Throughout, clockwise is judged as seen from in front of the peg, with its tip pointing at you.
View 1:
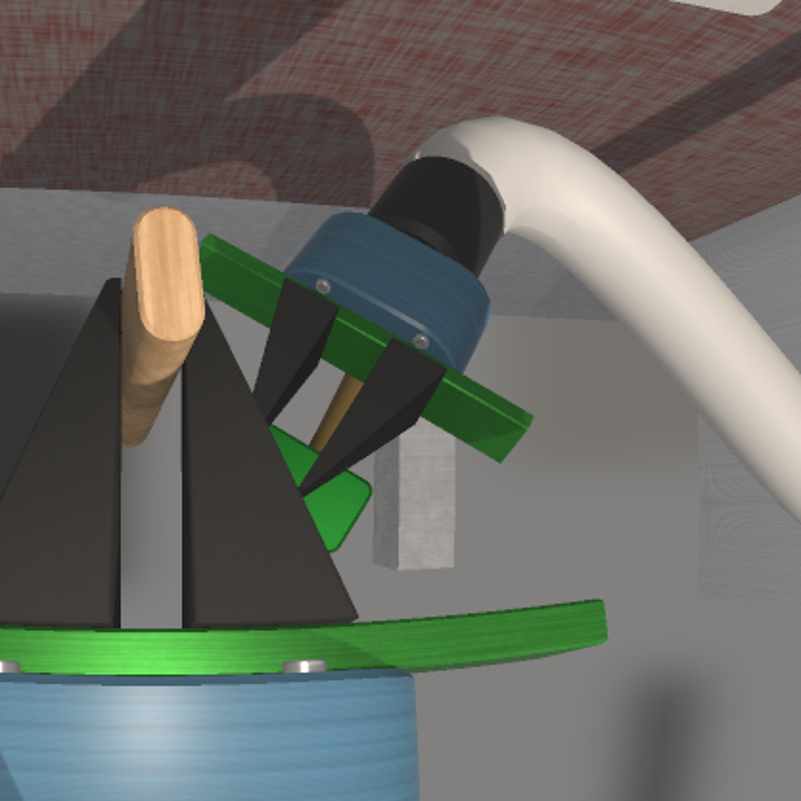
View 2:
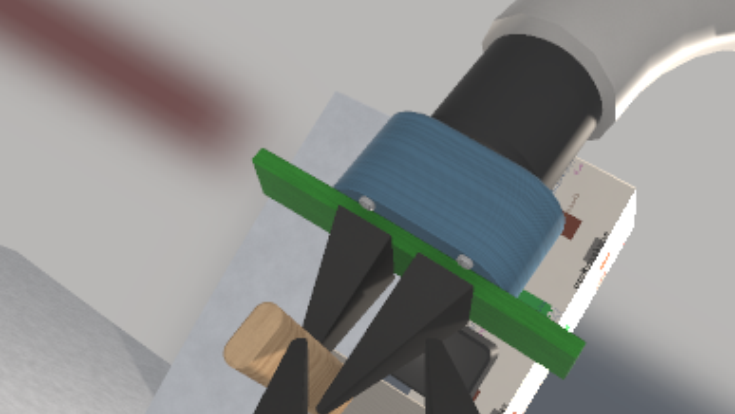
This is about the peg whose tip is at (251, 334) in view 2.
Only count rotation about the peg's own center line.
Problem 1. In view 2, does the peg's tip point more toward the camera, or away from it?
Toward
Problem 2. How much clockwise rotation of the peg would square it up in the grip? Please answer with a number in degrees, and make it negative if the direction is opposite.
-5
